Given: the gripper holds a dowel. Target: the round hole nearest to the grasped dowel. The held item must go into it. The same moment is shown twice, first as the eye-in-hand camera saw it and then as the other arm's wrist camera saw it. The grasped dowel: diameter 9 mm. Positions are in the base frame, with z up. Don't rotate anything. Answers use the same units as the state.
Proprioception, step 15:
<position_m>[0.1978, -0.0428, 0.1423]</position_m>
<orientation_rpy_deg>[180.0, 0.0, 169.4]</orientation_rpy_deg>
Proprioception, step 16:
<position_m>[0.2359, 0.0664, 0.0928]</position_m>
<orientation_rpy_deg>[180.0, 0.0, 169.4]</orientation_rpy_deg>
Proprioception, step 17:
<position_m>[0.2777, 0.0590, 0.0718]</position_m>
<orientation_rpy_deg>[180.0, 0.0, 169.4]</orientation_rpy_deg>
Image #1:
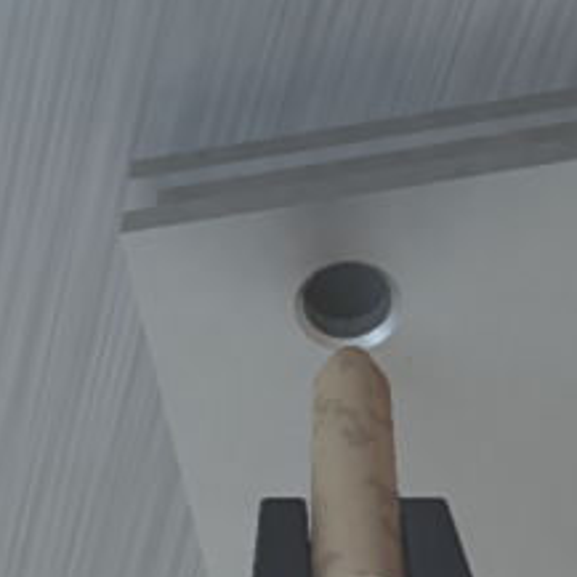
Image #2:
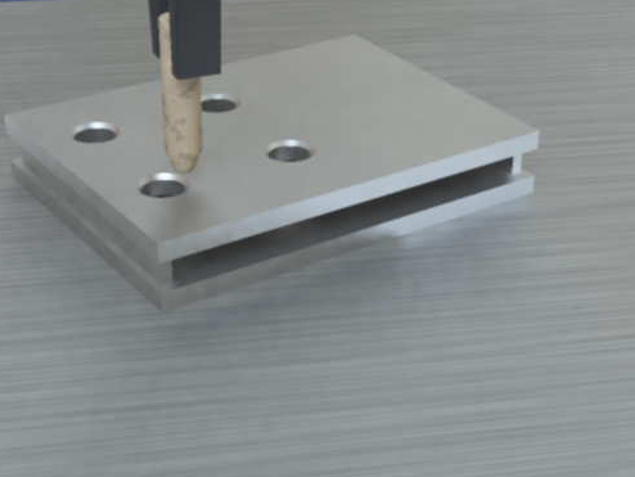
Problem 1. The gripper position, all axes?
[0.2777, 0.0590, 0.0718]
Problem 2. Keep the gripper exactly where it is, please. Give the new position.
[0.2777, 0.0590, 0.0718]
